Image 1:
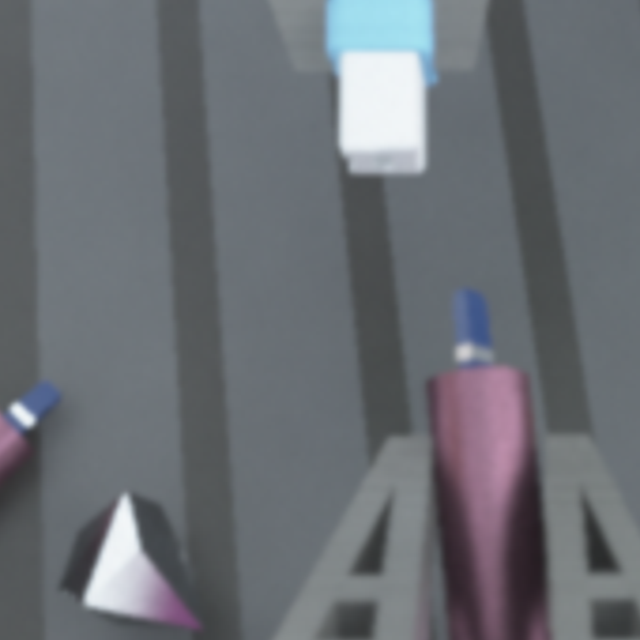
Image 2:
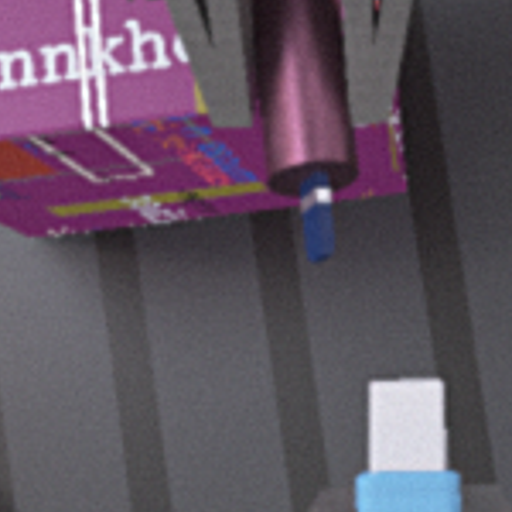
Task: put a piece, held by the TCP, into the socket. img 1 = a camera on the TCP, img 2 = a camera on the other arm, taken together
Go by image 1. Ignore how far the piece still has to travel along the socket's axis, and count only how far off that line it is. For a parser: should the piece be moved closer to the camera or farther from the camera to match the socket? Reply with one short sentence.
It should be moved farther from the camera.
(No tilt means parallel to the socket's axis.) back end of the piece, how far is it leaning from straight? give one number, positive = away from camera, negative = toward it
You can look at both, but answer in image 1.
-7°
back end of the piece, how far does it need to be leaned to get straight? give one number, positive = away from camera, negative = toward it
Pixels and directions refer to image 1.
+7°
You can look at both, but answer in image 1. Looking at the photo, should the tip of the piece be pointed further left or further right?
It should be pointed further right.
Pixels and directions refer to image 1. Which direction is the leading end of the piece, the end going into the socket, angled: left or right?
left
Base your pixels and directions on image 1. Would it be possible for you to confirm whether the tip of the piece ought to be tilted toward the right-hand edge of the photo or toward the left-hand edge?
It ought to be tilted toward the right-hand edge.
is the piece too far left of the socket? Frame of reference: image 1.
no
